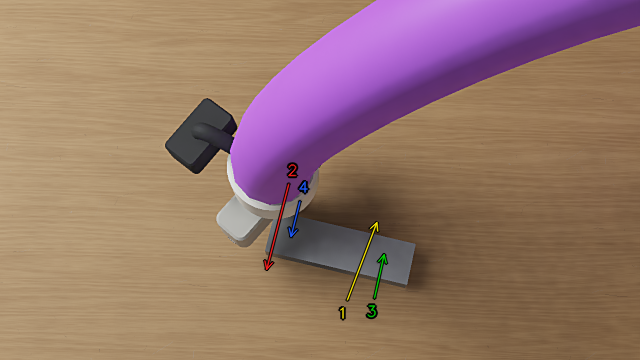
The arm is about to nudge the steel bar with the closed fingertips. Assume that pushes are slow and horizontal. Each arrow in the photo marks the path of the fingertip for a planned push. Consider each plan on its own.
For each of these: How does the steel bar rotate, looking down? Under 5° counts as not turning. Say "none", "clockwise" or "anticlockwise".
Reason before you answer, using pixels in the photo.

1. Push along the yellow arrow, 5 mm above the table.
Center of mass: [340, 249]
Path: [347, 300] to [376, 222]
Looking along the push, its line passes 23 mm right of the center of mass.
Pushing on the right turns it counterclockwise.
Answer: anticlockwise

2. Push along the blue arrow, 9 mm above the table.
Center of mass: [340, 249]
Path: [299, 201] to [291, 236]
Looking along the push, its line passes 48 mm right of the center of mass.
Pushing on the right turns it counterclockwise.
Answer: anticlockwise
